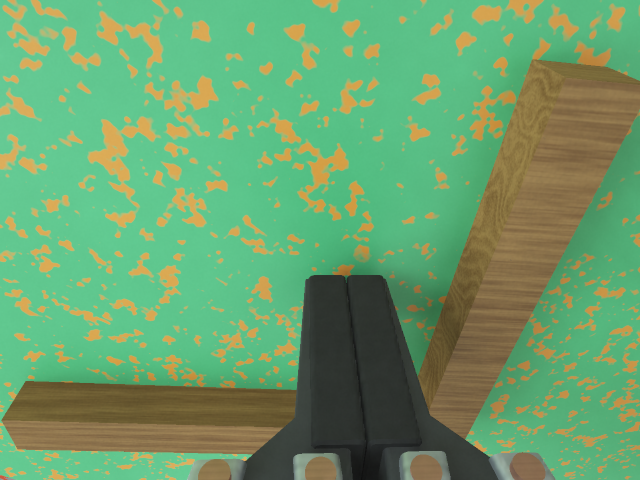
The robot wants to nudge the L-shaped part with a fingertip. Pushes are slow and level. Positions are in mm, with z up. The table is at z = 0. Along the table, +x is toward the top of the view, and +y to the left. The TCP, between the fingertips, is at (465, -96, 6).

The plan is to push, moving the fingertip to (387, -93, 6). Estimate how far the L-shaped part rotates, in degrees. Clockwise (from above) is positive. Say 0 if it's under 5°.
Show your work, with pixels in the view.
The push goes from (343, 309) to (330, 470).
In the view, it goes mostly down.
The center of mass is at (340, 371).
The push's line passes through the center of mass.
Pushing down, through the center of mass, slides it with almost no turn.
Answer: 0
